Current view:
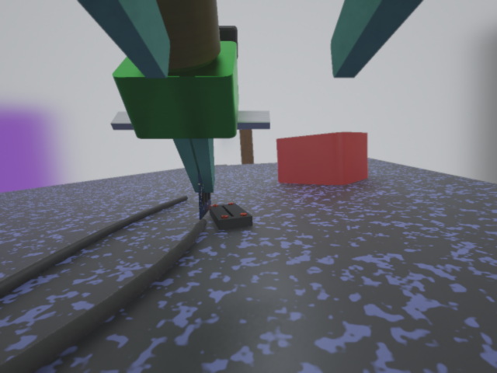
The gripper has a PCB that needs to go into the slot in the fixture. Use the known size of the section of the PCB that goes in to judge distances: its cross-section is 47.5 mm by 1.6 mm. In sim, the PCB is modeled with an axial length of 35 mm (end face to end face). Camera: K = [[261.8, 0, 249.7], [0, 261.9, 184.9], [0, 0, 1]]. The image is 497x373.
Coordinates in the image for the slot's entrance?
(227, 210)
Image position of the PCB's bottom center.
(205, 213)
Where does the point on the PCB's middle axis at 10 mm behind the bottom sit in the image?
(205, 201)
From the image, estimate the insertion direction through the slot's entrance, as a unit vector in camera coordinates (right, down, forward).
[0.06, 0.99, 0.12]
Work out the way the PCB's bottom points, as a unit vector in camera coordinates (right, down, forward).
[0.00, 0.99, 0.11]
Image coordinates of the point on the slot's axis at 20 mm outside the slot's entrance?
(225, 188)
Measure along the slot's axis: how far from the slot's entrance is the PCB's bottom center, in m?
0.001 m
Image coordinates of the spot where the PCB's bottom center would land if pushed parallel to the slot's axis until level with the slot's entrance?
(205, 213)
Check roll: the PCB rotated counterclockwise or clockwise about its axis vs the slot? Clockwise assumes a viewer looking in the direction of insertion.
Clockwise
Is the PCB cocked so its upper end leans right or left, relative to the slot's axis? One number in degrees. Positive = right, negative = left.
3
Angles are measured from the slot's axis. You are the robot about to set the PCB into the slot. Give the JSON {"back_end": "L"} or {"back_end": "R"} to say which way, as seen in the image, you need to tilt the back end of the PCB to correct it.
{"back_end": "L"}
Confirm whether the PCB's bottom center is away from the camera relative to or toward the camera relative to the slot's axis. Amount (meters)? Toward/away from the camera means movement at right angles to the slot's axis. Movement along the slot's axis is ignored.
Hard to tell from this view: somewhere between 0.012 m toward and 0.006 m away. A closer look or another angle would help.
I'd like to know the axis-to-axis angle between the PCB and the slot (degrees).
3
